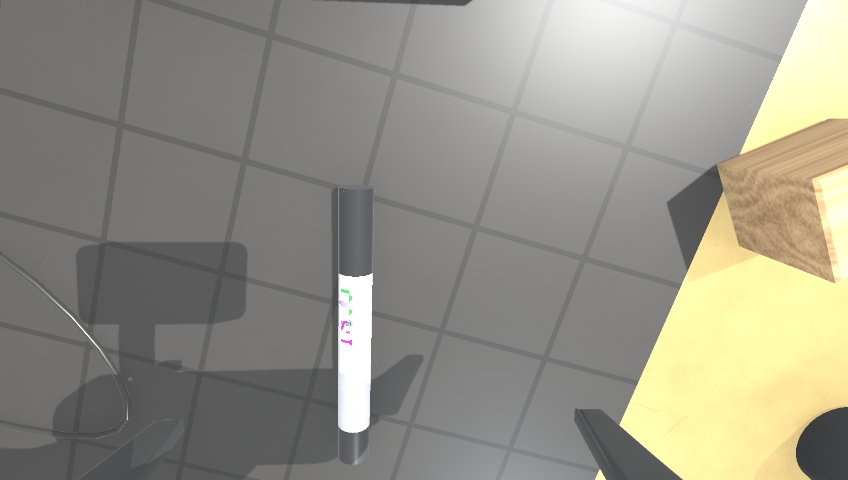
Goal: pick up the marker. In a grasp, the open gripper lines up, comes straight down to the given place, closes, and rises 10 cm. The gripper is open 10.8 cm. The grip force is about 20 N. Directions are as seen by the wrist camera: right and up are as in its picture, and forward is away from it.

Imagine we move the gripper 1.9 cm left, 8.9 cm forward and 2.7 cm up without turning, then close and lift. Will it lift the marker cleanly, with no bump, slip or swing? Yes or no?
No

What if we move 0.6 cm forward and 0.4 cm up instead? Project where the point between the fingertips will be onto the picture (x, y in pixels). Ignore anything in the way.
(382, 397)

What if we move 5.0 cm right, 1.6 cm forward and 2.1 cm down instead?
(547, 469)

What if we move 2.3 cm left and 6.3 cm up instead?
(297, 191)

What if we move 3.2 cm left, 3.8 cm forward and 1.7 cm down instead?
(299, 426)
